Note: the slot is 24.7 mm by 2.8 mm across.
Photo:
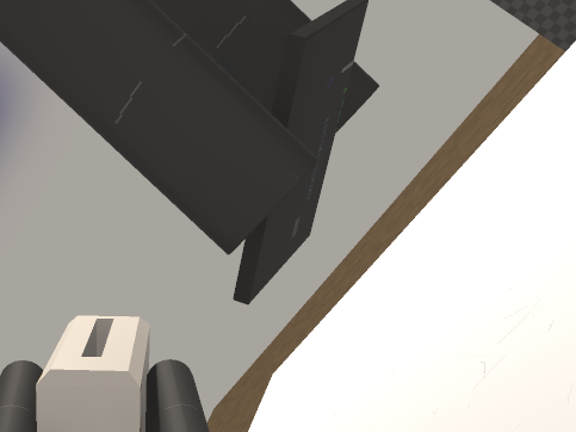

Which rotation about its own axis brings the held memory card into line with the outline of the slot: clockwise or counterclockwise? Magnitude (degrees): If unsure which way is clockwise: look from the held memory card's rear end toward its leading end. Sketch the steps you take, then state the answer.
Across its leading end, its midline runs from [266, 263] to [281, 268]
Matched to the slot, that would run from [265, 265] to [281, 267]
So it's rolled about 23° clockwise
=> counterclockwise, 23 degrees
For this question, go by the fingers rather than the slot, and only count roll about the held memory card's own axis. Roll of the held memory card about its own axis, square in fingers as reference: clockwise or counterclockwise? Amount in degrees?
clockwise, 3 degrees
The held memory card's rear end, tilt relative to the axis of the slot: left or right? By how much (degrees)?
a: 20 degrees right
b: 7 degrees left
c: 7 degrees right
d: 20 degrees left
c
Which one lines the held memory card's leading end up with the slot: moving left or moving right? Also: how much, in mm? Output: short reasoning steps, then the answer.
Leading end at [273, 266], slot at [98, 336]
Gap along the axis ≈ 12.4 mm
Pushed straight in, it lands at [268, 356]
Its miss has a component of 170.0 px right
Scale that way ≈ 7.03 px/mm
Offset = 170.0 / 7.03 = 24.2 mm
=> left, 24.2 mm
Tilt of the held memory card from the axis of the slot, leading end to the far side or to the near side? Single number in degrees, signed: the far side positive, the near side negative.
+19
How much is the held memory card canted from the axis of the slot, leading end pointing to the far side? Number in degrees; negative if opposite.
+19
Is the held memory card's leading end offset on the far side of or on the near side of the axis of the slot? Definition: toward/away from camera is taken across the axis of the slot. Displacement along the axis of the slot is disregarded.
near side
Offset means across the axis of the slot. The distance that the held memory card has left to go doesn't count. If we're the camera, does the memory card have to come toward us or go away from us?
away from us
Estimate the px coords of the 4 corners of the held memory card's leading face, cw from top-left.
[295, 232], [309, 236], [248, 306], [232, 300]
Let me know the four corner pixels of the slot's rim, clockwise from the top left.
[96, 318], [113, 318], [101, 357], [81, 356]
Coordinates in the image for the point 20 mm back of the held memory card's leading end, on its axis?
[307, 119]
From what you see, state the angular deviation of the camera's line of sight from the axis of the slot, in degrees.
77 degrees
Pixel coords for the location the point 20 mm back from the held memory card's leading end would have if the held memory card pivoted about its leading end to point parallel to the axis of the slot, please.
[282, 108]
